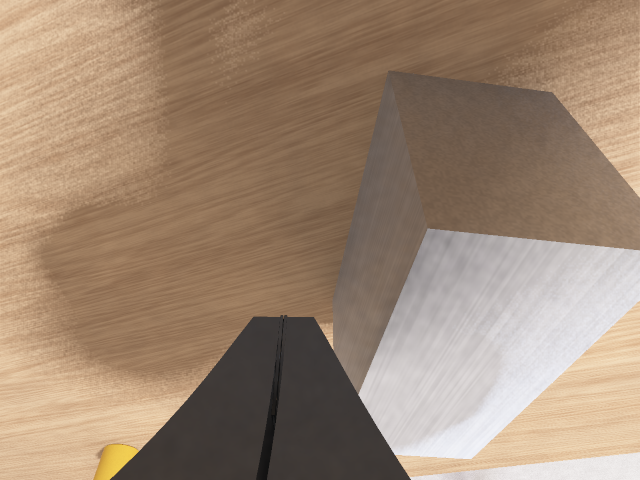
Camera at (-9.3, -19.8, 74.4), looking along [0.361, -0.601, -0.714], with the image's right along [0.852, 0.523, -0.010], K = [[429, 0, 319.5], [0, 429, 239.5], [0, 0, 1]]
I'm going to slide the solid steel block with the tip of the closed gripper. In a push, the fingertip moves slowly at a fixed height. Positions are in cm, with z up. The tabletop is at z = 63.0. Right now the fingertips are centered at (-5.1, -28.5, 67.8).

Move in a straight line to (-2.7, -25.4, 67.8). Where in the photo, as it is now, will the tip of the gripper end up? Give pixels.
(430, 292)

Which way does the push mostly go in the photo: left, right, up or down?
right

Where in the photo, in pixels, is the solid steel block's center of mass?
(434, 286)

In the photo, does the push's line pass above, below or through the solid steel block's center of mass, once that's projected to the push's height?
Above it

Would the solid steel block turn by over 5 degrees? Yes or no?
Yes

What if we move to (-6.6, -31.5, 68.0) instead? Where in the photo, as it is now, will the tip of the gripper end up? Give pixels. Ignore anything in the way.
(190, 361)

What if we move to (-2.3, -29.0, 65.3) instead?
(354, 294)

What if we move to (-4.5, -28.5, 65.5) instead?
(306, 267)

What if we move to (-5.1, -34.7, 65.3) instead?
(215, 346)
